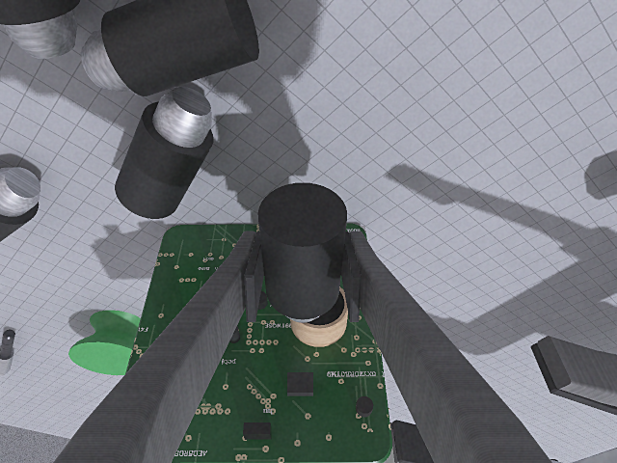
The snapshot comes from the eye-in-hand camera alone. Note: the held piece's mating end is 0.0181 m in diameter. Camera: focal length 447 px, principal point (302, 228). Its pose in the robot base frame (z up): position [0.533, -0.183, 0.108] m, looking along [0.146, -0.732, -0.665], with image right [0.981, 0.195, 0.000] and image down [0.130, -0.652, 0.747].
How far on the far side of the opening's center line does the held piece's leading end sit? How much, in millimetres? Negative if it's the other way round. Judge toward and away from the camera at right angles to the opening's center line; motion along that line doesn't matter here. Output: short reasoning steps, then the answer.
Leading end at (302, 306), opening at (318, 302)
Gap along the axis ≈ 1.1 mm
Pushed straight in, it lands at (302, 308)
Its miss has a component of 6.0 px toward the camera
Scale that way ≈ 2.39 px/mm
Offset = 6.0 / 2.39 = 2.5 mm
Final answer: -2.5

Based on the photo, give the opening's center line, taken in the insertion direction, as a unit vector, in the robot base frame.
[0.21, -0.98, 0.00]

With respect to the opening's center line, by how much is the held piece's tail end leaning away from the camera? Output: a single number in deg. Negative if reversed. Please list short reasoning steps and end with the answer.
If it were straight, the held piece would be seen about 32° from end-on
It's seen about 32° from end-on
Its tail end leans 32 - 32 = 0°
Final answer: 0

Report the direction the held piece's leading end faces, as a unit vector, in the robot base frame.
[0.20, -0.98, 0.01]

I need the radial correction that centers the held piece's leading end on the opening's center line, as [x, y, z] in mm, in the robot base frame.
[5.8, 1.2, -2.4]

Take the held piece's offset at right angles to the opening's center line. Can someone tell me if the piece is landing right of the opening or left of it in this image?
It's landing left of it.

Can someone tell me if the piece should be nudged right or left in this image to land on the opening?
It should be nudged right.

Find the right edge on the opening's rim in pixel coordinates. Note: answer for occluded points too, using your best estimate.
(344, 302)

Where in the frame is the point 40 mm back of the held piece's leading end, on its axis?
(302, 232)

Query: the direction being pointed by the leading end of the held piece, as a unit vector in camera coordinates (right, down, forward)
[0.00, 0.67, 0.74]

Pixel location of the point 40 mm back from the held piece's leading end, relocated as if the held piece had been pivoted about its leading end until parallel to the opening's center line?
(300, 233)
